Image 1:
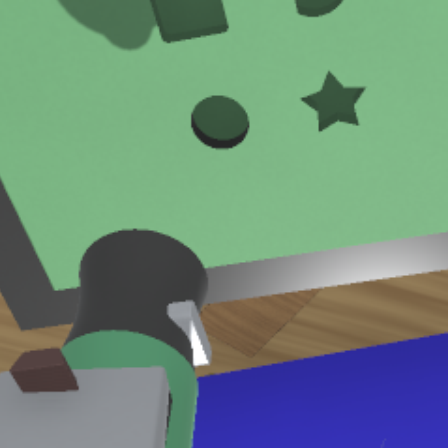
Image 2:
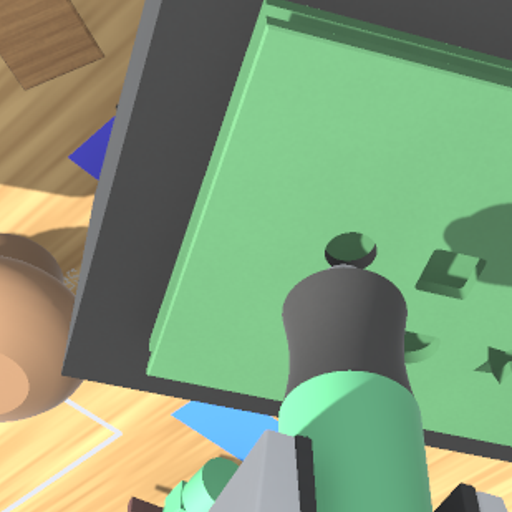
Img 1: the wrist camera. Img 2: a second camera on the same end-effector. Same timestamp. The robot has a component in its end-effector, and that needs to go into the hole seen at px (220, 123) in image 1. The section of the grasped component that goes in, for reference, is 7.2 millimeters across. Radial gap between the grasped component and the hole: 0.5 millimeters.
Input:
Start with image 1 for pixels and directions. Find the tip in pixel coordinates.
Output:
[149, 250]
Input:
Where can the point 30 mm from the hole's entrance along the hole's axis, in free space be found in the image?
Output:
[200, 249]
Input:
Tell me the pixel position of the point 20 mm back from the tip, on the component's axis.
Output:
[129, 359]
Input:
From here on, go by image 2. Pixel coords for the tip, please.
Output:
[342, 283]
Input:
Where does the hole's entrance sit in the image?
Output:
[350, 252]
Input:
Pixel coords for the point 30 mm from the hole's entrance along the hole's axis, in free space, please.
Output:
[369, 400]
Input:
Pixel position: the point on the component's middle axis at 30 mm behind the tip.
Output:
[351, 463]
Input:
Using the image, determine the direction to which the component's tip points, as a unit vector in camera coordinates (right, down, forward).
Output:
[0.04, -0.59, 0.80]
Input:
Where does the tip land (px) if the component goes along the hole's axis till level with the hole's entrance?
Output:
[333, 196]
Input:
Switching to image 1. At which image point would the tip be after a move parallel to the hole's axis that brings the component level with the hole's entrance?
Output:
[166, 173]
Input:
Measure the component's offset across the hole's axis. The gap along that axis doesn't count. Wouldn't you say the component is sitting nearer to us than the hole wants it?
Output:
No
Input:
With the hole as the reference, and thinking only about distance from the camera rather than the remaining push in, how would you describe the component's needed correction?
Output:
Closer to the camera
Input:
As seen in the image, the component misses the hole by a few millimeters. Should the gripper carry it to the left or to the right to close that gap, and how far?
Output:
To the right, 6 mm
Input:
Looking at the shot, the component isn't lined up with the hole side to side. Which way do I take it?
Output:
Right
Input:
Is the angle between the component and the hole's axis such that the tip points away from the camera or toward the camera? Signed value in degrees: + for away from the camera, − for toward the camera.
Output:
-3
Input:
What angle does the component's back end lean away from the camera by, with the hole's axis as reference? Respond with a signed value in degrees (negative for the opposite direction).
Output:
3
